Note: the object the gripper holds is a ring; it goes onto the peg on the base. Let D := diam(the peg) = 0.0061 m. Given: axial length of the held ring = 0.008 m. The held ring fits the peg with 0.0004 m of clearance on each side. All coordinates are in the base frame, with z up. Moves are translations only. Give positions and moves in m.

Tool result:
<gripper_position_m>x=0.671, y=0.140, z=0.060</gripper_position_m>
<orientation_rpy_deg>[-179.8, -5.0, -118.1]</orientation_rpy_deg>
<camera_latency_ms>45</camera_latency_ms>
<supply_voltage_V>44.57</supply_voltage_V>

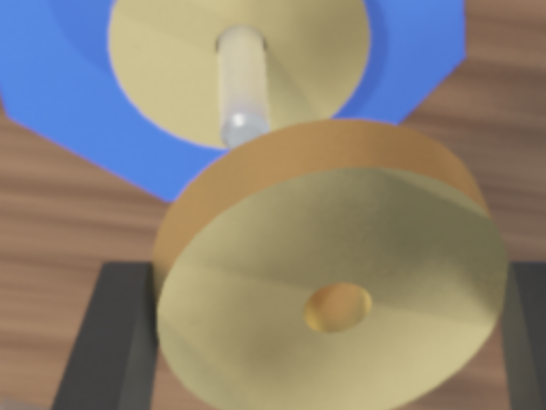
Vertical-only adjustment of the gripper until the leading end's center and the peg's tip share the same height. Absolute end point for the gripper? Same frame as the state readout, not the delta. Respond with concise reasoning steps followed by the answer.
Now at x=0.671, y=0.140, z=0.060
Move by x=0.000, y=0.000, z=-0.024
x: 0.671 + 0.000 = 0.671
y: 0.140 + 0.000 = 0.140
z: 0.060 - 0.024 = 0.036
Final answer: x=0.671, y=0.140, z=0.036

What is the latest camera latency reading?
45 ms

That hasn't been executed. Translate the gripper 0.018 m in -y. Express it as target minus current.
x=0.000, y=-0.018, z=0.000
